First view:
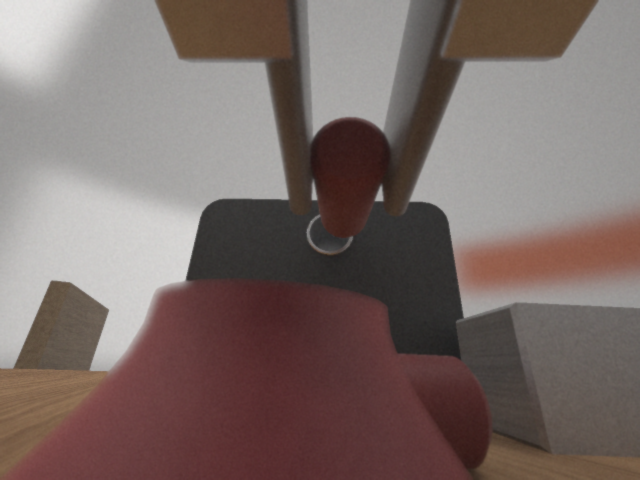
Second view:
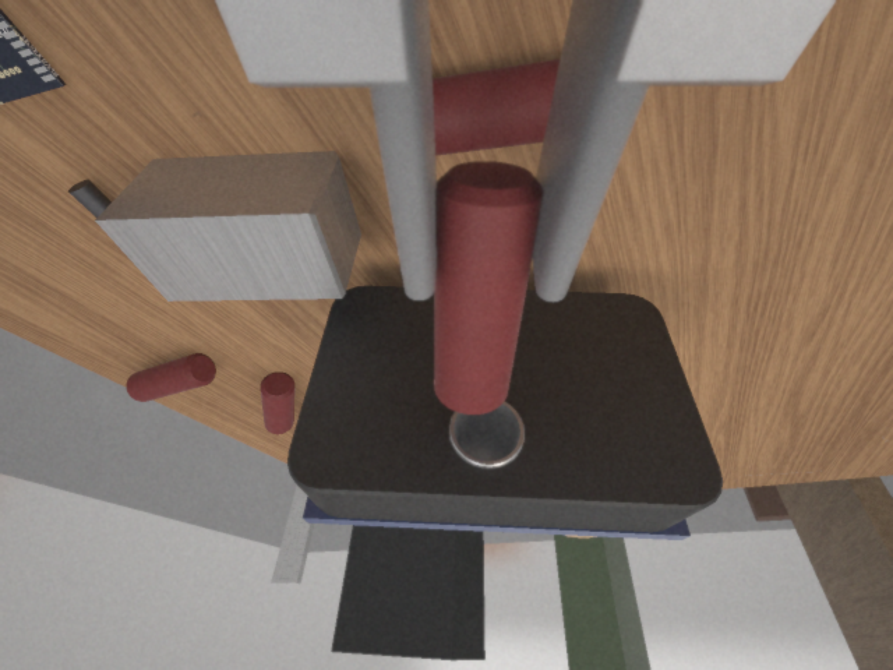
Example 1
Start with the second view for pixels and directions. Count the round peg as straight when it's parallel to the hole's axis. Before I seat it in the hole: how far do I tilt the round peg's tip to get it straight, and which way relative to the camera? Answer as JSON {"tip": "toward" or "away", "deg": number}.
{"tip": "away", "deg": 12}

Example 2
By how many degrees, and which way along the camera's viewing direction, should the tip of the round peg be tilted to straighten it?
12° away from the camera

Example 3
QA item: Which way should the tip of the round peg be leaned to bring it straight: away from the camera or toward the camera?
The tip should be leaned 12° away from the camera.

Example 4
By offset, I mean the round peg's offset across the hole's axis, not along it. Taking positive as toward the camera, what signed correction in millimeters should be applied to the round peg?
+0.8 mm

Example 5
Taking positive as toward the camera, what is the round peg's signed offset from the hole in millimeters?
-0.8 mm

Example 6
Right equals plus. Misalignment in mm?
-5.7 mm

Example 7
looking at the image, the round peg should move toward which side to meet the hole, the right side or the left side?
the right side

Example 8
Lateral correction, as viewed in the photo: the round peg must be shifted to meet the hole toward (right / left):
Right
